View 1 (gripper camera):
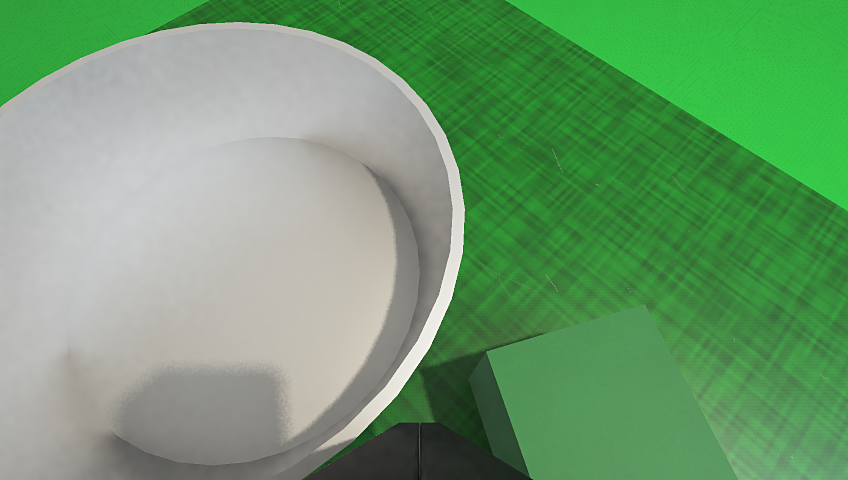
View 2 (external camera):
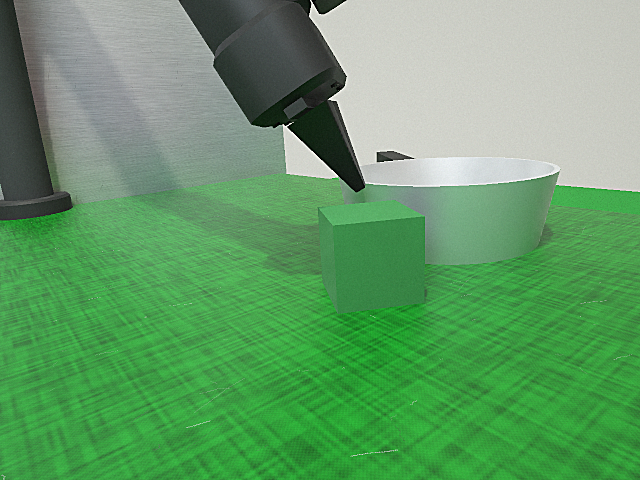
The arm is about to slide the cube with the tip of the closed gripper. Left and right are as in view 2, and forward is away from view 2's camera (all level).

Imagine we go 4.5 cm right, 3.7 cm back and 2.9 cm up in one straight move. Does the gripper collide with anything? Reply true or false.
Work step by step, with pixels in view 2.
Path of the gripper's tip: (361, 189) to (448, 141)
Height above the table: 5.1 cm to 8.0 cm
Nothing is in the way.
Answer: false
